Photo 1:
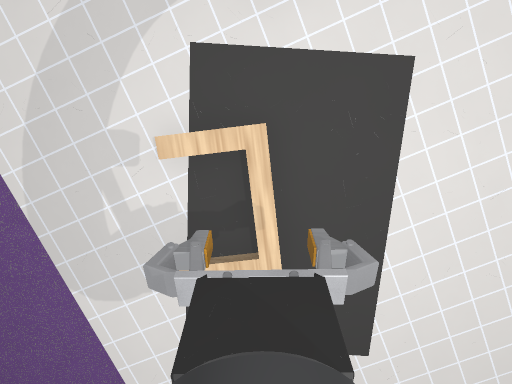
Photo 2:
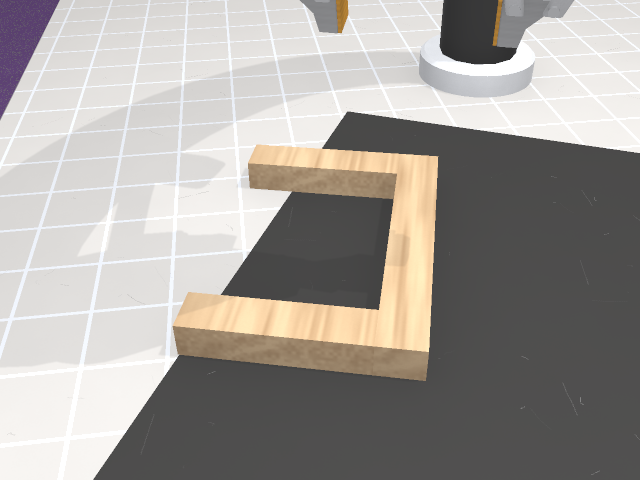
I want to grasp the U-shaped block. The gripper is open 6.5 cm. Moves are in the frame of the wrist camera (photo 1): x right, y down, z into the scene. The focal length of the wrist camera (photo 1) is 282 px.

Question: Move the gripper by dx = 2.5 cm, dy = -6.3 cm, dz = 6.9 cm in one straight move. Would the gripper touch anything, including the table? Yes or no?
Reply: No

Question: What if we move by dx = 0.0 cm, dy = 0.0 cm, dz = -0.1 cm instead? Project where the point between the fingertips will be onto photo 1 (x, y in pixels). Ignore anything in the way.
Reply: (259, 238)

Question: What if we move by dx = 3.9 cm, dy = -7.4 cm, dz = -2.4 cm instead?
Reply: (326, 121)

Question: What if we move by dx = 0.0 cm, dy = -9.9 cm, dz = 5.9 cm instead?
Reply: (259, 116)

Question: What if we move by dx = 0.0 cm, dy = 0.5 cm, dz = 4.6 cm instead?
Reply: (259, 234)

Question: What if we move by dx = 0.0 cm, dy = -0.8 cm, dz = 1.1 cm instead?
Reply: (259, 223)

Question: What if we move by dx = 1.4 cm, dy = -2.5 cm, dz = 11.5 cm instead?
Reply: (271, 197)

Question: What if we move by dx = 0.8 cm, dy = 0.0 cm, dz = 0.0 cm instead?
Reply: (271, 238)

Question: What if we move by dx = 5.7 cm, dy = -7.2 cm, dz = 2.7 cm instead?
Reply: (332, 140)
